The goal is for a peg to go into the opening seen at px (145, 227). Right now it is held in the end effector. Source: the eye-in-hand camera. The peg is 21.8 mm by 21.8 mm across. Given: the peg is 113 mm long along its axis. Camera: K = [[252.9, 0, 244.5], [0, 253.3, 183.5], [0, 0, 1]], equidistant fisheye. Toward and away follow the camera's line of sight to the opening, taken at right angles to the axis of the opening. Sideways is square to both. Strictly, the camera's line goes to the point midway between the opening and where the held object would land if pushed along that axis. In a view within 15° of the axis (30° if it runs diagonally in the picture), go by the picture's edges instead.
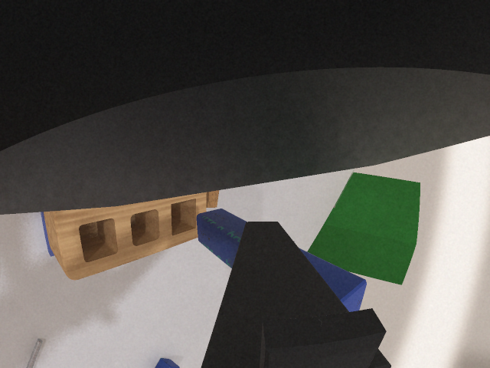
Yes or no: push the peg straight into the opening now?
No. Tilt the peg's rear end 10° up in the image and 15° farther from the camera, pivoting on its leading end. Roll it 5° clockwise, as seen from its rear end. Move the peg 20 mm down in the image and 28 mm closer to the camera. Then push it straight in.
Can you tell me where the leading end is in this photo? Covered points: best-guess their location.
(210, 224)
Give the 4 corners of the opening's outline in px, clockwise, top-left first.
(130, 215), (158, 208), (159, 238), (133, 247)
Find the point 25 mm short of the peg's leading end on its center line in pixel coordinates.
(229, 237)
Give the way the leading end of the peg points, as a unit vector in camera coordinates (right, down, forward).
[-0.59, -0.19, 0.79]
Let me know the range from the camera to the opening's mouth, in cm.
18.3 cm
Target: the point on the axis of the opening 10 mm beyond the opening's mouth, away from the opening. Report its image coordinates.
(153, 231)
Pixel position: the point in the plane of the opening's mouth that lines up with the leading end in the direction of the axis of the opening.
(181, 214)
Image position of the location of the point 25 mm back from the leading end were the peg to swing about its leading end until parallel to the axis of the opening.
(238, 234)
